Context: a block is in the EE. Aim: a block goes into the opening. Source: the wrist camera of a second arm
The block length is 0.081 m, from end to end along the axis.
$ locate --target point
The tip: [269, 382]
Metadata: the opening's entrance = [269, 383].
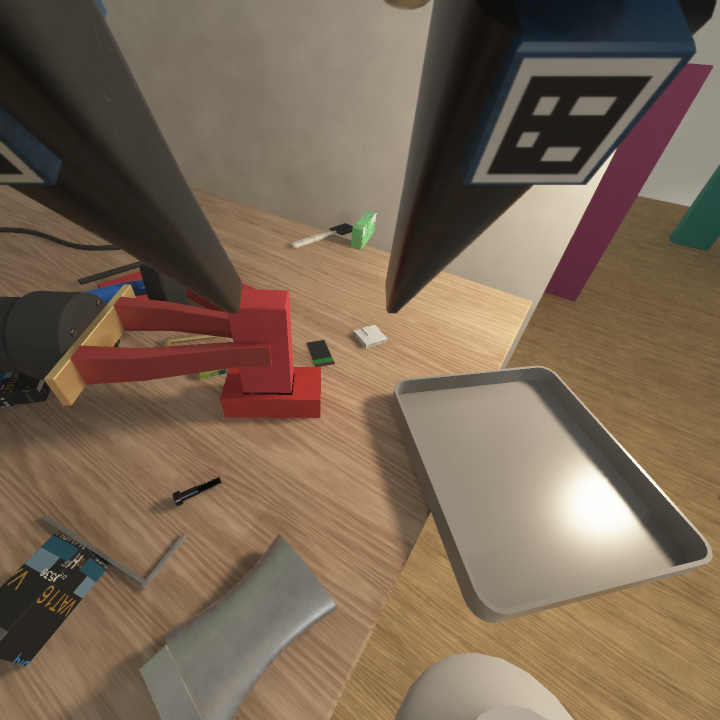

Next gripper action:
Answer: It's lined up and straight, so slide it straight in.
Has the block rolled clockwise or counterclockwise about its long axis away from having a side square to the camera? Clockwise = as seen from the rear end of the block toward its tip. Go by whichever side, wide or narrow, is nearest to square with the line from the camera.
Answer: clockwise
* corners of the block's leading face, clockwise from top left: [249, 372], [292, 373], [290, 392], [245, 392]
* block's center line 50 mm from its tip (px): [263, 334]
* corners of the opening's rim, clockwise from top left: [247, 371], [294, 372], [292, 394], [242, 394]
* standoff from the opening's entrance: 0.5 mm
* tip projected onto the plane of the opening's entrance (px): [269, 383]
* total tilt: 0.0 deg
